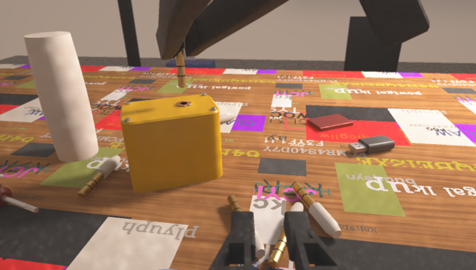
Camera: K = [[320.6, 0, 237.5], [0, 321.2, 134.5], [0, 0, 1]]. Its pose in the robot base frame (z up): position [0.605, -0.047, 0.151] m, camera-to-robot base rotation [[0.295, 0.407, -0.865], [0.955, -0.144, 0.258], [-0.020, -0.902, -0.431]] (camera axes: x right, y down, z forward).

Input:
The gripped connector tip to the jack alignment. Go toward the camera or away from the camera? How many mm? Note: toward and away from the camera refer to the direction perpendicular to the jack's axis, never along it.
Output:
Unclear from this view: probably between 7 mm toward and 4 mm away. I'd look again from closer, or from another side.
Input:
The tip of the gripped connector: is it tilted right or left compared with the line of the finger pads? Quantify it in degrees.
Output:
Left, 2 degrees
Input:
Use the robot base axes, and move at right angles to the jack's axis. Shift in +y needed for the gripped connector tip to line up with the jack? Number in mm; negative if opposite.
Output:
0
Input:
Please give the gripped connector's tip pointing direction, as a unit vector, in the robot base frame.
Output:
[0.04, -0.02, -1.00]
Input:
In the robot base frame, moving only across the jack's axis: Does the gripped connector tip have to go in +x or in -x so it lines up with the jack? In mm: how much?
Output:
Unclear from this view: somewhere between 4 mm -x and 6 mm +x. I'd look again from closer, or from another side.
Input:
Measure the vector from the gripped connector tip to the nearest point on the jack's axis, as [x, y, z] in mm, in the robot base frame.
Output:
[-0.1, 0.0, 0.0]
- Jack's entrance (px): (183, 103)
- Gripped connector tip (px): (182, 87)
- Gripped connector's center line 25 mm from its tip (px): (179, 55)
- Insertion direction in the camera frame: [0.02, 0.90, 0.43]
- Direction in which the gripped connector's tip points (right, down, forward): [0.01, 0.92, 0.39]
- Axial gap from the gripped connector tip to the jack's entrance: 14 mm
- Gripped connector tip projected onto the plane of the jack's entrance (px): (183, 103)
